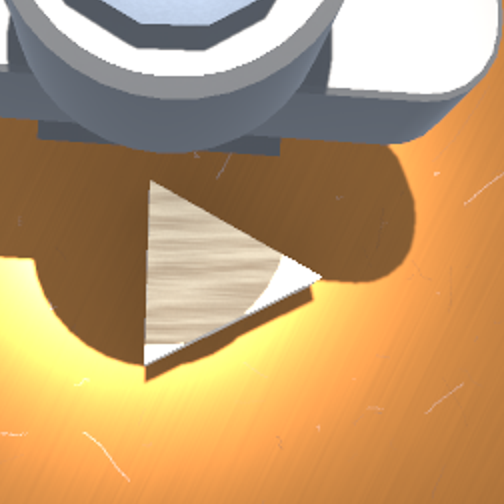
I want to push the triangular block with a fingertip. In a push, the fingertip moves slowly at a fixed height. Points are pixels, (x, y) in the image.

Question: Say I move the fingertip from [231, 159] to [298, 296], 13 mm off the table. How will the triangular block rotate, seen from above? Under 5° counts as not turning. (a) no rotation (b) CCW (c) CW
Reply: c
